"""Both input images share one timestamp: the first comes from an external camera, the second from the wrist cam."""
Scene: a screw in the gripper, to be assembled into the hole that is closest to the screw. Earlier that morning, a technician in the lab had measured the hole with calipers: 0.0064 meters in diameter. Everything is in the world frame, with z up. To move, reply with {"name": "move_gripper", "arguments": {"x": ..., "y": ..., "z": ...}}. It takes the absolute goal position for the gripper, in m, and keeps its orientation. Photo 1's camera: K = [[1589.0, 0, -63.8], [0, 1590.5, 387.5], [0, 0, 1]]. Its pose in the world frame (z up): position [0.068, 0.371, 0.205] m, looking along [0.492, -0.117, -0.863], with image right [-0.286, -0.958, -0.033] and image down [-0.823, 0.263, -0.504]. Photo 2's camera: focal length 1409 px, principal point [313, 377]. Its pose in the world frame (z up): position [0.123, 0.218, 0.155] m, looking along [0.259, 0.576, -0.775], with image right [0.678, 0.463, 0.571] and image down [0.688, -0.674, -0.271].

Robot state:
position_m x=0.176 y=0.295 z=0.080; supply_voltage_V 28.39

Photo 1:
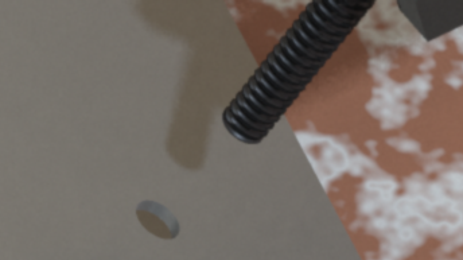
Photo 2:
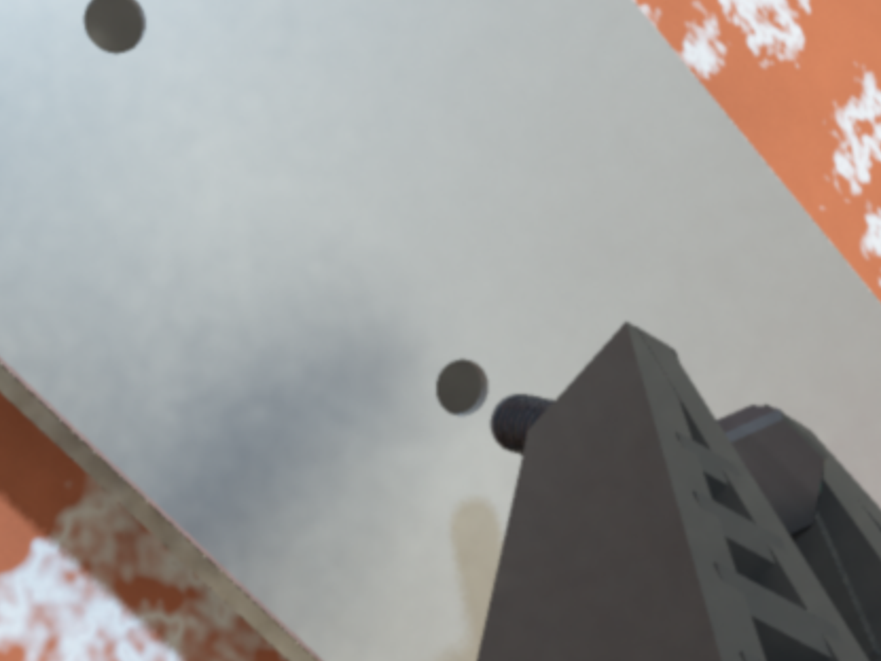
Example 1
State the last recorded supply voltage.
28.39 V

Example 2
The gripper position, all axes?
x=0.176 y=0.295 z=0.080

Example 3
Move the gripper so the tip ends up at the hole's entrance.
{"name": "move_gripper", "arguments": {"x": 0.175, "y": 0.305, "z": 0.067}}
